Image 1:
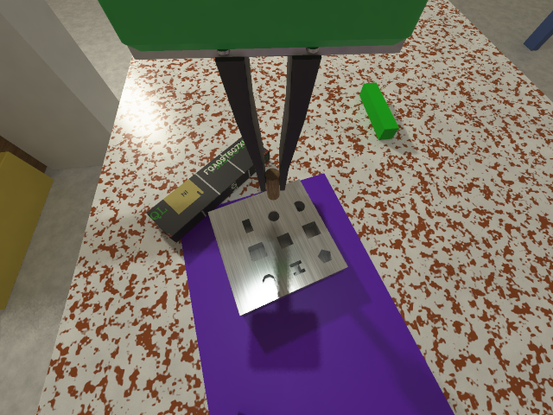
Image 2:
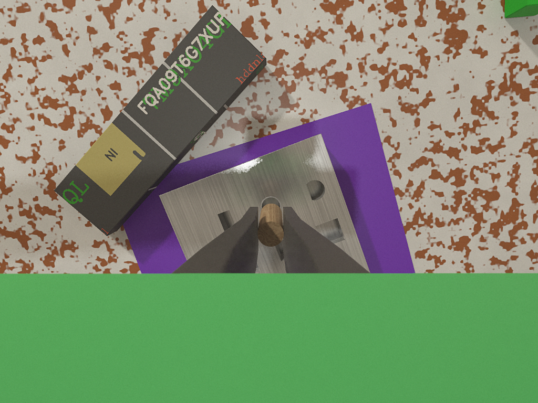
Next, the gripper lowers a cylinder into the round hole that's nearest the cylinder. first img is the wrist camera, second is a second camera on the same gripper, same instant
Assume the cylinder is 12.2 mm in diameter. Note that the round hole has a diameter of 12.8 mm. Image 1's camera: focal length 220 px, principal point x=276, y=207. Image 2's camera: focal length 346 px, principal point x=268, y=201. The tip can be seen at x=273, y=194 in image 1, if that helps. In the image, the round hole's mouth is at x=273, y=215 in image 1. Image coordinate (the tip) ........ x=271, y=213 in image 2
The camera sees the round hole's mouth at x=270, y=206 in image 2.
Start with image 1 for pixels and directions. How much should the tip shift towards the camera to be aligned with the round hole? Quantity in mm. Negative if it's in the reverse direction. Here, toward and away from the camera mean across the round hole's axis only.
3.1

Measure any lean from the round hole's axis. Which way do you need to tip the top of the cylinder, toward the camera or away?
away

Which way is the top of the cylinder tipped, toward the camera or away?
toward
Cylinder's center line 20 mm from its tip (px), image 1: x=272, y=184
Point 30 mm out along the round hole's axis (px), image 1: x=273, y=204
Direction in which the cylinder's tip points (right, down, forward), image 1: [0.01, 0.39, 0.92]
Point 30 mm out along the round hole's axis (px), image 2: x=270, y=214
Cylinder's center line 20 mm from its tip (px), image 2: x=270, y=223
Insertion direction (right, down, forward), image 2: [0.00, -0.15, 0.99]

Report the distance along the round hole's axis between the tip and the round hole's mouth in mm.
Can't tell exactly from this far: about 30 to 56 mm. A closer look would settle it.
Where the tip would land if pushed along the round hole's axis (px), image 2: x=271, y=202
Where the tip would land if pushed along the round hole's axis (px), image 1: x=273, y=213

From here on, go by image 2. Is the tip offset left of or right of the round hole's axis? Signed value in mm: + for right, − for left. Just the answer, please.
0.2
